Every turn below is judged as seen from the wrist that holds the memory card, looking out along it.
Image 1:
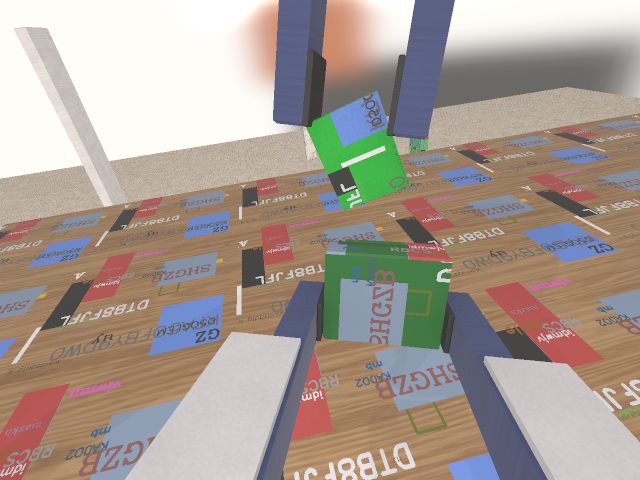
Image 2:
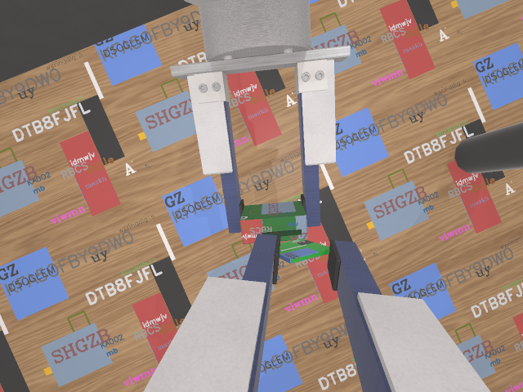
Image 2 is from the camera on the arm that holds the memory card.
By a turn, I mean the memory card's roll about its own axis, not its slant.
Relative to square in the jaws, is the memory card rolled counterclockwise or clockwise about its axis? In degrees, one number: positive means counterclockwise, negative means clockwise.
13
